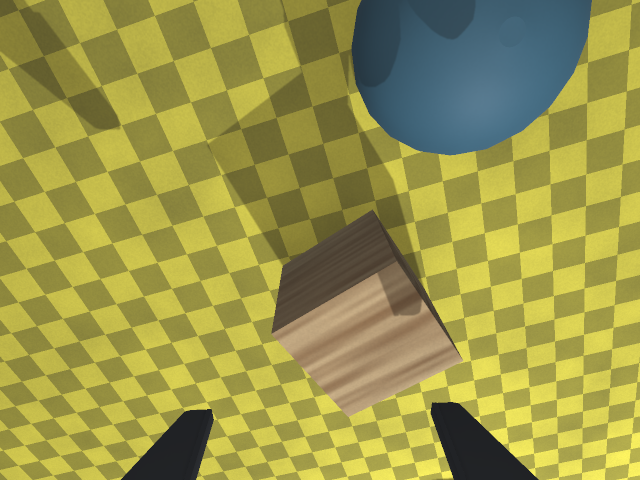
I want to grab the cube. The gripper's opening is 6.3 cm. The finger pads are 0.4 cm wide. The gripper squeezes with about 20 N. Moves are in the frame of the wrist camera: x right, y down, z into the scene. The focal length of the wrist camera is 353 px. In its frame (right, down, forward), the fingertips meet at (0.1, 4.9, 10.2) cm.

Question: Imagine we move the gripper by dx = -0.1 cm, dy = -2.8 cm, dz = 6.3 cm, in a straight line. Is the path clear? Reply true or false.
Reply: false

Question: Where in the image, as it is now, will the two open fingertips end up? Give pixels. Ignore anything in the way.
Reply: (251, 287) and (386, 283)
